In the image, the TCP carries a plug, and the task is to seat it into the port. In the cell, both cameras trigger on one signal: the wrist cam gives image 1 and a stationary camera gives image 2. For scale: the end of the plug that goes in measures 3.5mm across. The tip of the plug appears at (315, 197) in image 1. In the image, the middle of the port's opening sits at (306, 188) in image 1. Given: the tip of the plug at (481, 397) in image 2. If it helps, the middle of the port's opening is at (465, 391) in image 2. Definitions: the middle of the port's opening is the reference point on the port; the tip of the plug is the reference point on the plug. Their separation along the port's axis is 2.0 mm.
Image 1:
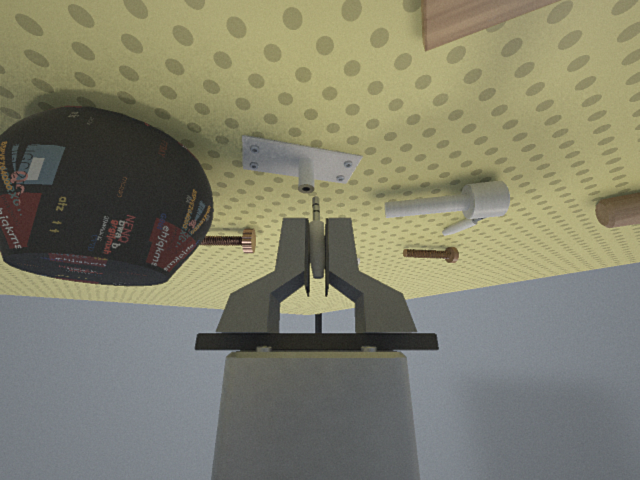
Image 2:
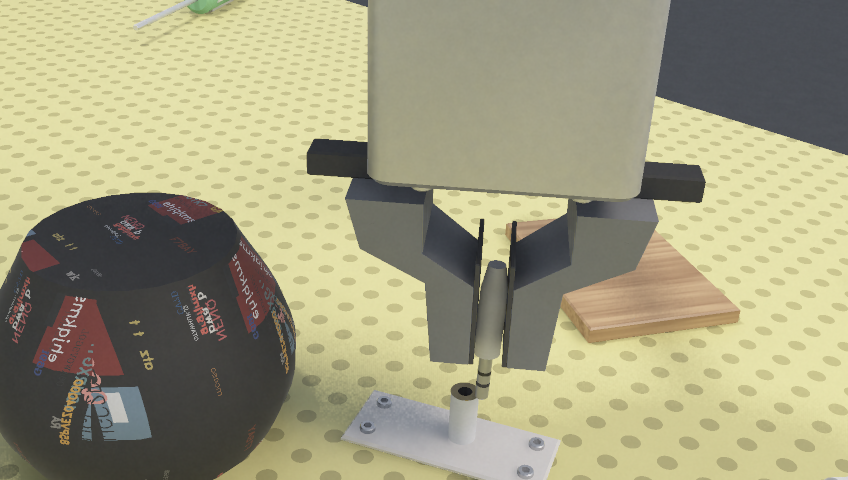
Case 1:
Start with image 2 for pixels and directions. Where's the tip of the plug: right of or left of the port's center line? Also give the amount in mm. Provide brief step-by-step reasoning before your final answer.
Leading end at (481, 397), port at (465, 391)
Gap along the axis ≈ 2.0 mm
Pushed straight in, it lands at (480, 403)
Its miss has a component of 16.4 px right
Scale that way ≈ 3.82 px/mm
Offset = 16.4 / 3.82 = 4.3 mm
So: right, 4.3 mm
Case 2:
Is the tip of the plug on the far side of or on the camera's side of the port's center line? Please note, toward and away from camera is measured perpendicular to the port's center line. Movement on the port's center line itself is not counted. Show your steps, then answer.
Image 2: leading end at (481, 397), port at (465, 391)
Image 1: leading end at (315, 197), port at (306, 188)
Let g be the gap along the axis, d the offset away from image 2's camera, and s the offset to the right in image 2
s ≈ 4.3 mm
In image 2 it looks -1.0 mm out along the axis: 0.8 g + 0.61 d - 0.01 s = -1.0
In image 1 it looks 3.9 mm out along the axis: 0.84 g - 0.55 d - 0.03 s = 3.9
Solving: g = 2.0 mm, d = -4.2 mm
So: camera's side
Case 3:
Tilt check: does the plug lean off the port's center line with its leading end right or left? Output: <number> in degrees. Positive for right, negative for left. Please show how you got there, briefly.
Leading end at (481, 397)
30 mm back along its center line: (493, 297)
If it were straight, that would be at (490, 298)
The difference has a component of 2.8 px right
At about 4.1 px/mm, that's 2.8 / 4.1 = 0.7 mm
Its back end leans asin(0.7 / 30) = 1° that way, so its leading end points left
So: -1
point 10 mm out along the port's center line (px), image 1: (306, 207)
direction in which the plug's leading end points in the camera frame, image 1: [-0.04, -0.92, 0.40]
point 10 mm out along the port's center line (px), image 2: (467, 360)
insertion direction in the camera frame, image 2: [-0.05, 0.88, 0.48]
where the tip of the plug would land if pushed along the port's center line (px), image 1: (315, 193)
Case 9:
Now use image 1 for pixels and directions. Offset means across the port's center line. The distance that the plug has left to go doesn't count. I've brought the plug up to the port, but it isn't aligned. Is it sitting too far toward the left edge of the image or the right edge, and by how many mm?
The right edge, 4.4 mm
